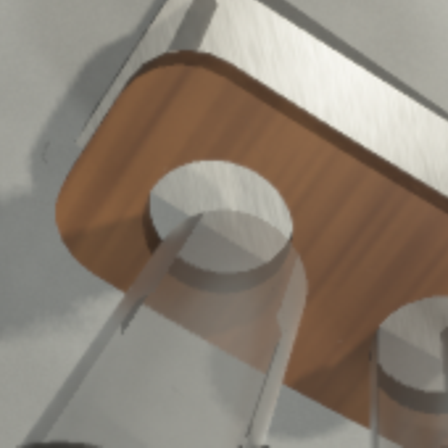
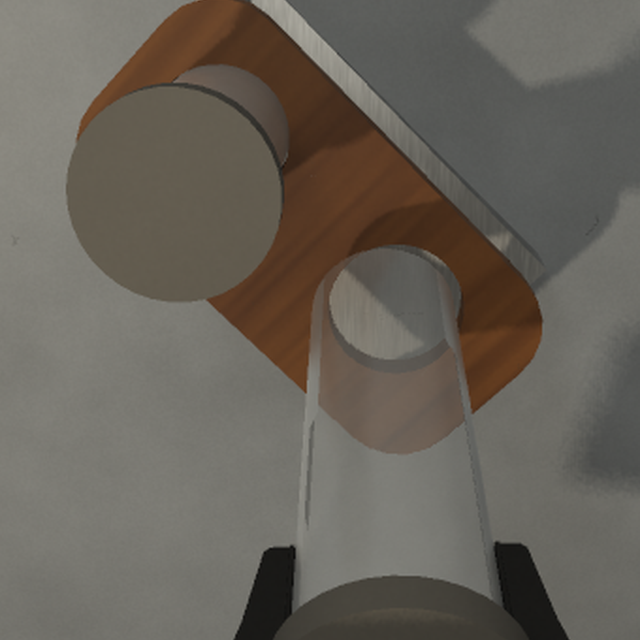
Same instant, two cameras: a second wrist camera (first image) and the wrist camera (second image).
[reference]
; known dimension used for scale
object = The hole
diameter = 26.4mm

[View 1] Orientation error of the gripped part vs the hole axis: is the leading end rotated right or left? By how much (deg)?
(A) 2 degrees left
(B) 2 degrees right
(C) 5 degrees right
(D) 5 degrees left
C
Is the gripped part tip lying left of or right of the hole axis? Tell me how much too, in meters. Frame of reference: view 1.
right, 0.0042 m
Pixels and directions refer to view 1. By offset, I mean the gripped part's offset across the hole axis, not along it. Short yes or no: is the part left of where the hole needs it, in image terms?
No
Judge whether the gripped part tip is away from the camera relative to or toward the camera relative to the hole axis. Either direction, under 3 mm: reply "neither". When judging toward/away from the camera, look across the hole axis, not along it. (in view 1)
neither
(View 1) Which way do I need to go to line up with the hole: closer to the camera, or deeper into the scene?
Closer to the camera.
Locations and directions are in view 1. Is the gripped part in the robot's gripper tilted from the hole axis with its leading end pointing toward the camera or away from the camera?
away
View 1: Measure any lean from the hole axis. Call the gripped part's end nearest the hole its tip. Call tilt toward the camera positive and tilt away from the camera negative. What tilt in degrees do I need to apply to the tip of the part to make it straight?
+9°
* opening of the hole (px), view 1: (216, 228)
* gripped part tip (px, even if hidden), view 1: (229, 281)
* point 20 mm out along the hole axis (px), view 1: (201, 285)
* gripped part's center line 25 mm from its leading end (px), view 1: (202, 338)
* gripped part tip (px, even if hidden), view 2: (382, 310)
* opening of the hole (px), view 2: (395, 310)
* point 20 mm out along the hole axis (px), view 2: (398, 345)
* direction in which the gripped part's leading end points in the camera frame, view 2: [0.06, -0.52, 0.85]
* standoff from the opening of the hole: 0.0125 m
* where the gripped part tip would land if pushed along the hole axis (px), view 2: (381, 290)
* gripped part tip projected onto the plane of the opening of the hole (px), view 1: (237, 246)
